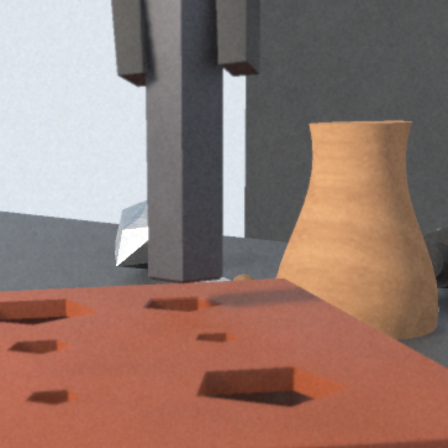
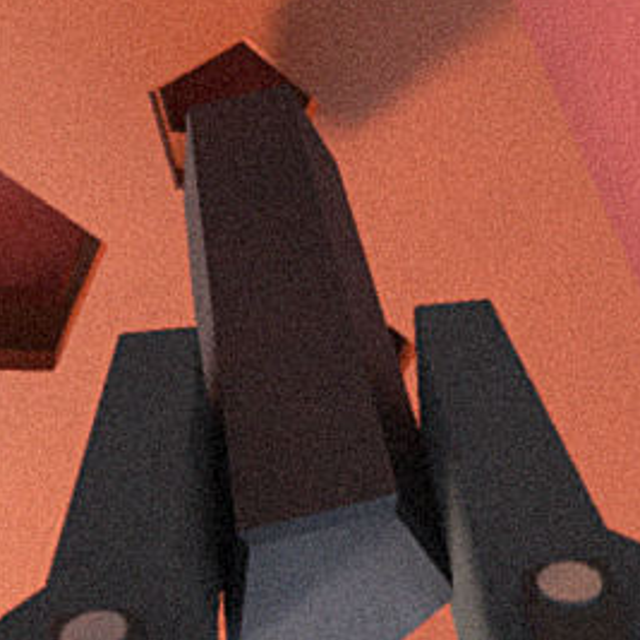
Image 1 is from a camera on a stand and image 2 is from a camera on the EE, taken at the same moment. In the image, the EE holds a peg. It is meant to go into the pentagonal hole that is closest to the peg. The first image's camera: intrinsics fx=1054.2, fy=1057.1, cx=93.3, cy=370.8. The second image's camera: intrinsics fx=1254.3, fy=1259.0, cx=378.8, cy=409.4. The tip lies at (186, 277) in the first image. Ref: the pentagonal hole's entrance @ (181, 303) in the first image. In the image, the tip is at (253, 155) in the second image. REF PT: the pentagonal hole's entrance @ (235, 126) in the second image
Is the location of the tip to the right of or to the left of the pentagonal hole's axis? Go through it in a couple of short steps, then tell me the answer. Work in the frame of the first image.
Tip at (186, 277), pentagonal hole at (181, 303)
Gap along the axis ≈ 9.0 mm
Pushed straight in, it lands at (186, 304)
Its miss has a component of 5.4 px right
Scale that way ≈ 2.97 px/mm
Offset = 5.4 / 2.97 = 1.8 mm
=> Right

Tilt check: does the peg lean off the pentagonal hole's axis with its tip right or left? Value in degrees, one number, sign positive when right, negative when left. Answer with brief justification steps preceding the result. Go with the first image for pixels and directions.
Tip at (186, 277)
50 mm back along its center line: (185, 124)
If it were straight, that would be at (185, 124)
The difference has a component of 0.0 px left
At about 3.1 px/mm, that's 0.0 / 3.1 = 0.0 mm
Its rear end leans asin(0.0 / 50) = 0° that way
=> 0

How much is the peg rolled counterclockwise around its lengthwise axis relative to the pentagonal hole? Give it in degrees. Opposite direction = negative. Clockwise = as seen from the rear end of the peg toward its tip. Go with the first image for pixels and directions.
-17

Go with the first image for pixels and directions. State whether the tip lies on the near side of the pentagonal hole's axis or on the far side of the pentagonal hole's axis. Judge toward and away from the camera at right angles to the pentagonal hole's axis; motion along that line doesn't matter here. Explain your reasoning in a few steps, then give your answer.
The first image: tip at (186, 277), pentagonal hole at (181, 303)
The second image: tip at (253, 155), pentagonal hole at (235, 126)
Let g be the gap along the axis, d the offset away from the first image's camera, and s the offset to the right in the first image
s ≈ 1.8 mm
In the first image it looks 8.6 mm out along the axis: 0.98 g + 0.19 d = 8.6
In the second image it looks 4.8 mm out along the axis: 0.43 g - 0.89 d - 0.16 s = 4.8
Solving: g = 9.0 mm, d = -1.4 mm
=> Near side

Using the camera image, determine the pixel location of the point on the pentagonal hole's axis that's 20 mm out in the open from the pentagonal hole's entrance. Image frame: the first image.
(180, 244)

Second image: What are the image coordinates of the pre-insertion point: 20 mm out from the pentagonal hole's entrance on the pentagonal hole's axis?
(245, 185)

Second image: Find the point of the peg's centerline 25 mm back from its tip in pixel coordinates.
(269, 236)

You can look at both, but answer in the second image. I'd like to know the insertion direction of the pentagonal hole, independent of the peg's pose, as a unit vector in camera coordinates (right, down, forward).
[-0.17, -0.61, 0.77]

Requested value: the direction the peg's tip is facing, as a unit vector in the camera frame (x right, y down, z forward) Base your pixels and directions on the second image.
[-0.17, -0.61, 0.77]

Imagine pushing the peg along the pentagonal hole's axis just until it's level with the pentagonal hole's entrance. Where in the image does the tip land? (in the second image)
(248, 129)
